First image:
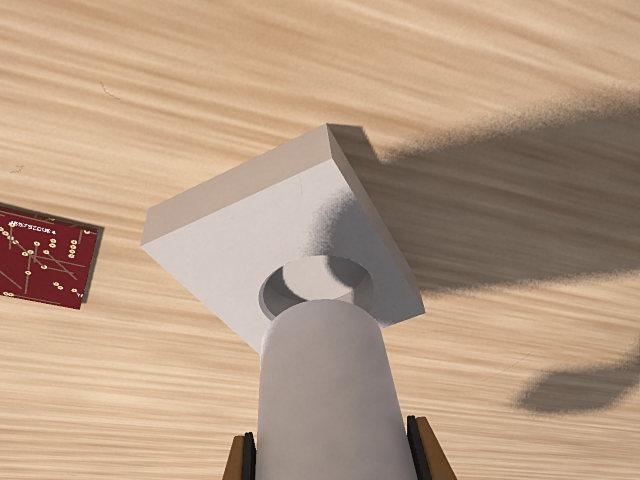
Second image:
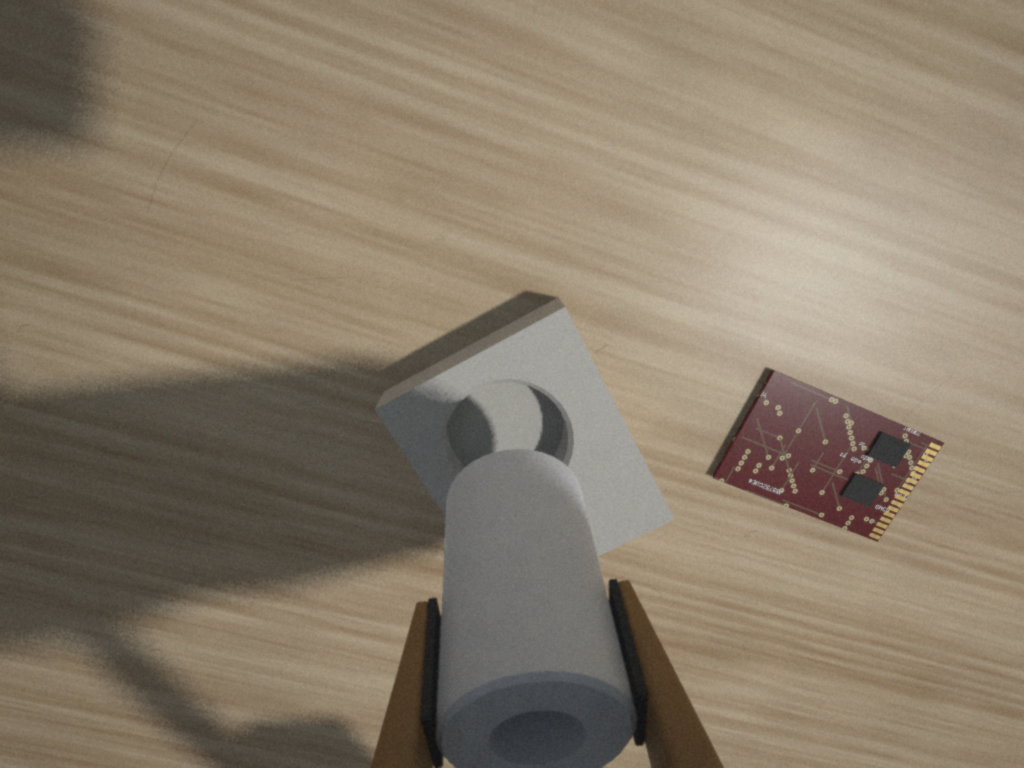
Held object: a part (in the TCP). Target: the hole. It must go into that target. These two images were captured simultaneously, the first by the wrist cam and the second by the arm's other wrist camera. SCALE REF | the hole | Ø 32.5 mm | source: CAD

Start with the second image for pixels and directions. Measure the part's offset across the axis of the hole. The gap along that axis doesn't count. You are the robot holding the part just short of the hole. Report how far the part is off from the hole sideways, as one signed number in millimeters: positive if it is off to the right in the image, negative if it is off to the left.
+1 mm
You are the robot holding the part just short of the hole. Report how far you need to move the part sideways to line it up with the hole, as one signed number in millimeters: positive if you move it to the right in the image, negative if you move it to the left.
-1 mm
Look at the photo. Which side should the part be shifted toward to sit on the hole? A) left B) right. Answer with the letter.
A
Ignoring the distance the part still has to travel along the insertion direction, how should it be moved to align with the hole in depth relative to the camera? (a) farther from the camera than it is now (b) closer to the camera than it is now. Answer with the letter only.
b
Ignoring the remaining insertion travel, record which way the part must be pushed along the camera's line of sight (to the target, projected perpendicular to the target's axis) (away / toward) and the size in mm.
Toward, 6 mm
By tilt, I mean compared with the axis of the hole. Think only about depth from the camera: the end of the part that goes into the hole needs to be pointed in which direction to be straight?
Away from the camera
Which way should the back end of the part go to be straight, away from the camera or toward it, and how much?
Toward the camera, 14 degrees.
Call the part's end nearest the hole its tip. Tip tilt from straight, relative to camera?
14° toward the camera.
